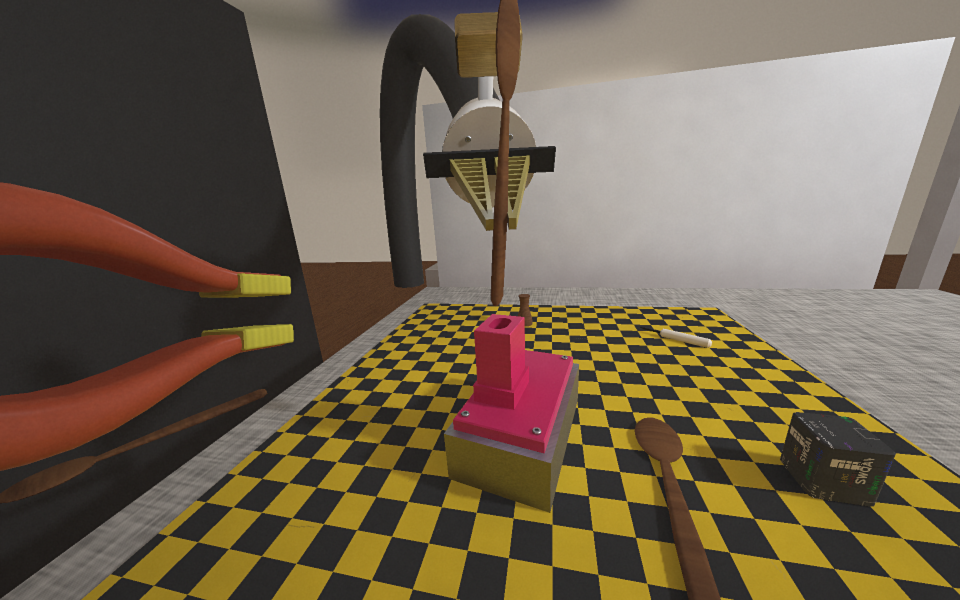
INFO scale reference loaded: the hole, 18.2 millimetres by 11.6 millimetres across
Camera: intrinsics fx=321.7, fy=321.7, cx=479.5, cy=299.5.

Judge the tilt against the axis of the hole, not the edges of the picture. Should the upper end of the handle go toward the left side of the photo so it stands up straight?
Yes
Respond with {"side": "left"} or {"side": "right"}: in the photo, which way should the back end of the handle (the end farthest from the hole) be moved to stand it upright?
{"side": "left"}
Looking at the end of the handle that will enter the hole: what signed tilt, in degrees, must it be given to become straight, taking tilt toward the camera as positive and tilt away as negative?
5.6°
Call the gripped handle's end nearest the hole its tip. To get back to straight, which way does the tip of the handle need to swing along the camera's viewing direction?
Toward the camera
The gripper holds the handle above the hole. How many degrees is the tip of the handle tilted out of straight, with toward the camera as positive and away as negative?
-5.6°
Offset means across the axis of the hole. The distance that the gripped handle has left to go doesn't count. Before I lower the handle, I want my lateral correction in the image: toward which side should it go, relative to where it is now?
The right.
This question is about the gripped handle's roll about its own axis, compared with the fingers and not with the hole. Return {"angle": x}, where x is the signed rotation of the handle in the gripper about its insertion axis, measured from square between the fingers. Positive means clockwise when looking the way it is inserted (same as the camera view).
{"angle": 24.4}
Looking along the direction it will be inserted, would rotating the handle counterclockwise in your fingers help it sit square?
Yes
